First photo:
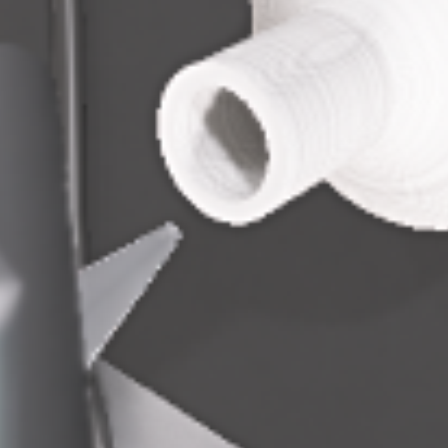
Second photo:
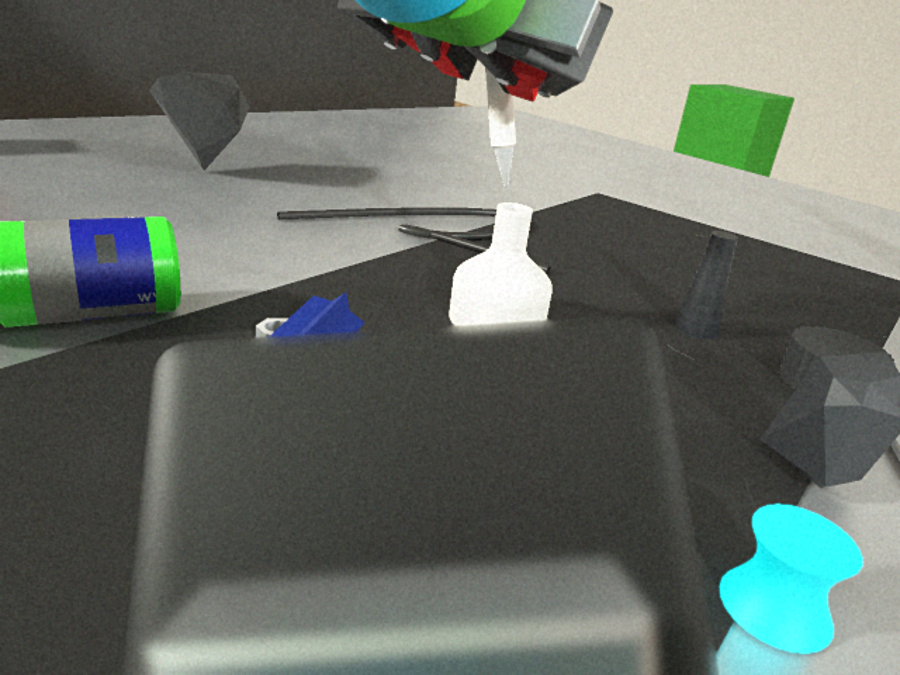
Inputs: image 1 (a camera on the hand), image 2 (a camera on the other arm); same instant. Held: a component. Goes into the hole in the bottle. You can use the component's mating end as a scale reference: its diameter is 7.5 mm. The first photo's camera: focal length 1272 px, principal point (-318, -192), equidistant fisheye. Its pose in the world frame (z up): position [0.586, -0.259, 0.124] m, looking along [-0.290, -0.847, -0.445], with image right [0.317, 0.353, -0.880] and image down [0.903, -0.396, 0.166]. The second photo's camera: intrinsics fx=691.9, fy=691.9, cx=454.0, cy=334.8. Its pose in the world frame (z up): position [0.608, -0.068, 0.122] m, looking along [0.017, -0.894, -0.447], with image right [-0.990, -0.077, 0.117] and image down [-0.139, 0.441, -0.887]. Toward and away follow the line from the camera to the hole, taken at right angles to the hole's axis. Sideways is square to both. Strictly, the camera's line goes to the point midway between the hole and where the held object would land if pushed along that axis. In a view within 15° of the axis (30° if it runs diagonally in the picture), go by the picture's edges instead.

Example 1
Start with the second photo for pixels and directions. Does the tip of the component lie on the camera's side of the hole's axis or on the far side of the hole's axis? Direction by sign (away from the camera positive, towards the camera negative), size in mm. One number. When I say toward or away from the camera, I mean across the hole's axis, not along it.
0.3
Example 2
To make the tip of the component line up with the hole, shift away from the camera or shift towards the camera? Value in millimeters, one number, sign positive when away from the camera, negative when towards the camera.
-0.3
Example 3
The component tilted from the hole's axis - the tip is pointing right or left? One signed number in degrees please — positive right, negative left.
13
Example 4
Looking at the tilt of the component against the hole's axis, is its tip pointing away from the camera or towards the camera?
Towards
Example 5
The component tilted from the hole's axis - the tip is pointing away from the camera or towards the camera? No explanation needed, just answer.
Towards
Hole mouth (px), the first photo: (220, 144)
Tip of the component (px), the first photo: (173, 231)
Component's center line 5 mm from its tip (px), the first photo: (131, 268)
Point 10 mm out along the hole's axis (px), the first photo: (137, 187)
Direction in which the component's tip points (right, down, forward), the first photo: [0.81, -0.39, 0.43]
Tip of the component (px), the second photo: (506, 187)
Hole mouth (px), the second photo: (515, 207)
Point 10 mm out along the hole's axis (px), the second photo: (519, 182)
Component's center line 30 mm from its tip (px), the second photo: (500, 105)
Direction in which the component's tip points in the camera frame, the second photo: [0.10, 0.93, 0.36]
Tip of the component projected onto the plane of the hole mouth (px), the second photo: (503, 206)
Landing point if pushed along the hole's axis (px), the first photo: (234, 197)
